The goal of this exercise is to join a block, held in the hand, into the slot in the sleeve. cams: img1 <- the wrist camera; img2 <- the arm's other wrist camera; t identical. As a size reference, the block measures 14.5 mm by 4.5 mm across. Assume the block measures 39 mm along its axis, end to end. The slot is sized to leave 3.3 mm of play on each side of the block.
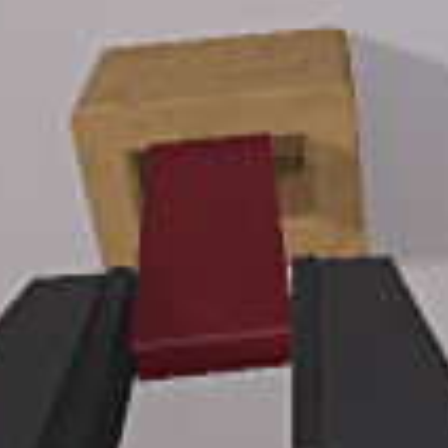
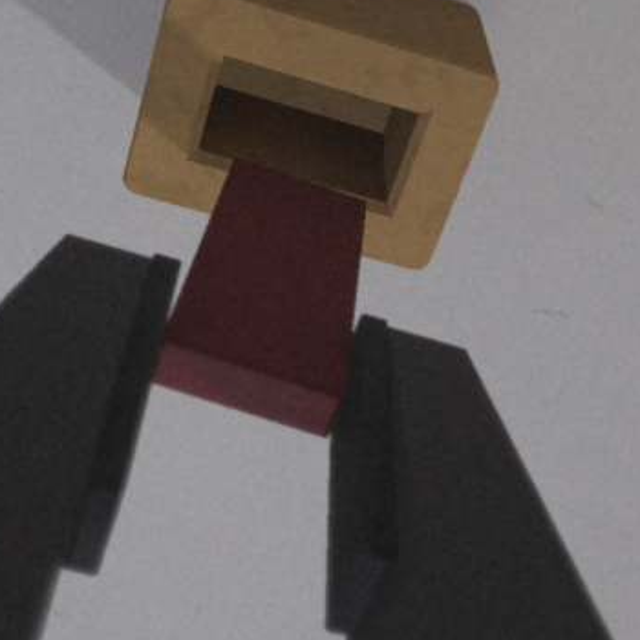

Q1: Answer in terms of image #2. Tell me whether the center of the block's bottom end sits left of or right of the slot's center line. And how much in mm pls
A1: left, 0.7 mm
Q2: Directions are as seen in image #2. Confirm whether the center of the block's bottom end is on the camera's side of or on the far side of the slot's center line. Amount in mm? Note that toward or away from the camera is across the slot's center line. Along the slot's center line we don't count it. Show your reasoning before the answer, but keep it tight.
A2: Image #2: tip at (295, 196), slot at (307, 135)
Image #1: tip at (211, 152), slot at (223, 188)
Let g be the gap along the axis, d the offset away from image #2's camera, and s the offset to the right in image #2
s ≈ -0.7 mm
In image #2 it looks 6.4 mm out along the axis: 0.41 g + 0.91 d + 0.01 s = 6.4
In image #1 it looks -4.1 mm out along the axis: 0.46 g - 0.79 d + 0.4 s = -4.1
Solving: g = 2.1 mm, d = 6.1 mm
Answer: far side, 6.1 mm
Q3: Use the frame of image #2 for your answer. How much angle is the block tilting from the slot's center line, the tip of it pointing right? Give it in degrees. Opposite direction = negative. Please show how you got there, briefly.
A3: Tip at (295, 196)
30 mm back along its center line: (259, 334)
If it were straight, that would be at (280, 359)
The difference has a component of 22.1 px left
At about 12.1 px/mm, that's 22.1 / 12.1 = 1.8 mm
Its back end leans asin(1.8 / 30) = 3° that way, so its tip points right
Answer: 3
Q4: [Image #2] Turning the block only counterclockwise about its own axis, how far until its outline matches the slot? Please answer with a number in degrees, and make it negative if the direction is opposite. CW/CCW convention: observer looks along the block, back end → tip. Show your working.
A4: Across its tip, its midline runs from (233, 174) to (356, 217)
Matched to the slot, that would run from (233, 176) to (356, 215)
So it's rolled about 2° clockwise
Answer: 2
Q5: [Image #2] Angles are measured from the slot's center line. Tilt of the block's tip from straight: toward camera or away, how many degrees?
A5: Away, 4°
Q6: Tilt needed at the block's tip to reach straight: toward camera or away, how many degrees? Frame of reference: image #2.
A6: Toward, 4°
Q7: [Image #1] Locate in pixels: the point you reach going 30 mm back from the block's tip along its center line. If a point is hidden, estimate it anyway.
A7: (214, 300)
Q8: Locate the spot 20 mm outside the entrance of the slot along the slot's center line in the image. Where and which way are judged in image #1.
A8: (211, 273)
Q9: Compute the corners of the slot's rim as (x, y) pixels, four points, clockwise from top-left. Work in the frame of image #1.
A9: (132, 156), (302, 141), (311, 219), (147, 234)
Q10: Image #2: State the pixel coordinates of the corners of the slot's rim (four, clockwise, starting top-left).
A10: (222, 58), (420, 117), (386, 207), (196, 153)
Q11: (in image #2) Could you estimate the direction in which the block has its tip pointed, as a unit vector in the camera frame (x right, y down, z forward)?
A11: [0.03, -0.43, 0.90]
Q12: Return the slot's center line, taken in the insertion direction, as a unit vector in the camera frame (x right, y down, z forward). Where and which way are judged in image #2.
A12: [-0.02, -0.50, 0.87]
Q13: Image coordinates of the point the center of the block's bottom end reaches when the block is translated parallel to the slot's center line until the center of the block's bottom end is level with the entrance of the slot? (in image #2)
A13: (296, 186)
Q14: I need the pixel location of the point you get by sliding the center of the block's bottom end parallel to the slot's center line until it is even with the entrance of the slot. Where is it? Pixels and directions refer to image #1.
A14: (212, 145)
